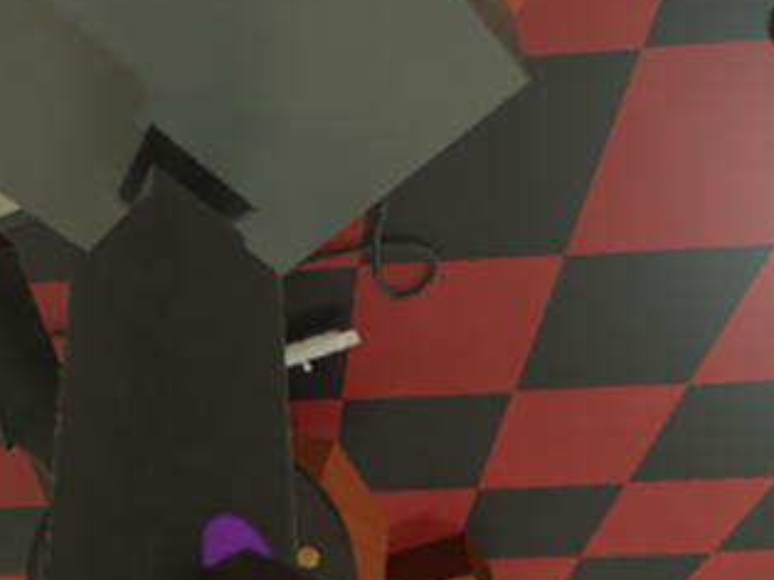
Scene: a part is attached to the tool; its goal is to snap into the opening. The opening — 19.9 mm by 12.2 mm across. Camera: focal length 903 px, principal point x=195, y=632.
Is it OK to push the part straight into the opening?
Yes. It's lined up and straight, so guide it straight in.

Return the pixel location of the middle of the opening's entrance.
x=176, y=197

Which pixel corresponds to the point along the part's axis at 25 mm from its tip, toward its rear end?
x=174, y=357

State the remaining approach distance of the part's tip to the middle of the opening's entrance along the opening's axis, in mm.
5 mm

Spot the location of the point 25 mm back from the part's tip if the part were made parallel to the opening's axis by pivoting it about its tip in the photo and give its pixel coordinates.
x=174, y=357

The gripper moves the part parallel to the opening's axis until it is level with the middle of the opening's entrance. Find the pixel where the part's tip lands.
x=176, y=197
